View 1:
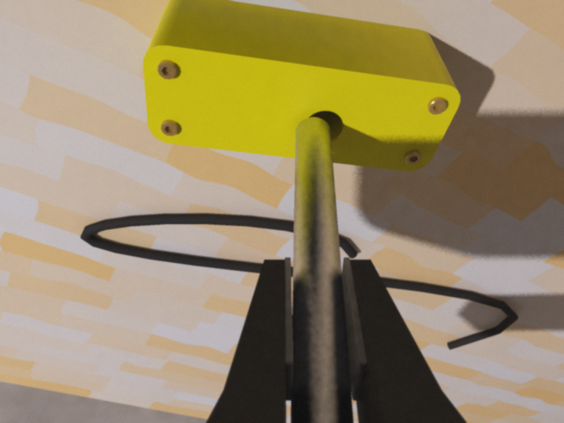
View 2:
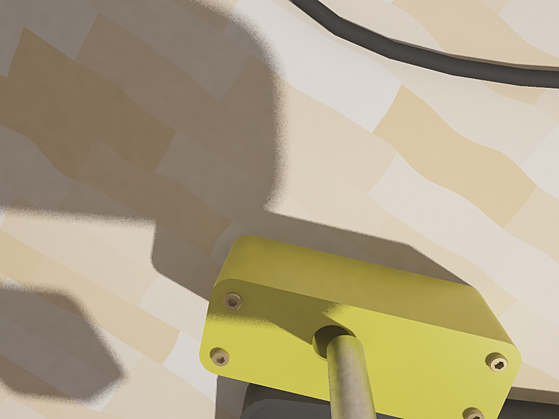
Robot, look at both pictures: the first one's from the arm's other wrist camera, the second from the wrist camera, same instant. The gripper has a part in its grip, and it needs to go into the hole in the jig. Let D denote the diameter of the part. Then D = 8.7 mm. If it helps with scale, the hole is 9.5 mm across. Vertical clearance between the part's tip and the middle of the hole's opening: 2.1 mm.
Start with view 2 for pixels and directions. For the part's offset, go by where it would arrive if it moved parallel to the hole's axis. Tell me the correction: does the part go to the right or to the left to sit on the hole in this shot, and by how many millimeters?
To the left, 3 millimeters
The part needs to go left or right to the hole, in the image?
Left
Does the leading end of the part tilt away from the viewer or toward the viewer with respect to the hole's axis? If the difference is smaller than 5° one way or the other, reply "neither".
neither
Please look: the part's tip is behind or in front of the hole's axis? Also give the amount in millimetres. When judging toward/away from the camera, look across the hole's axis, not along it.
1 mm behind
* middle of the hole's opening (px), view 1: [324, 127]
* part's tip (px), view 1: [312, 132]
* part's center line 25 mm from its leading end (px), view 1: [315, 201]
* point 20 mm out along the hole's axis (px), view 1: [330, 181]
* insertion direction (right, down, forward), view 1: [0.00, -0.73, 0.69]
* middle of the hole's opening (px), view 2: [332, 343]
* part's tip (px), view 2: [345, 350]
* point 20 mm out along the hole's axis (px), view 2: [334, 400]
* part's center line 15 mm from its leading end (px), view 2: [350, 395]
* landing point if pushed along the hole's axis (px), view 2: [344, 345]
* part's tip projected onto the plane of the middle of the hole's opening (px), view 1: [312, 127]
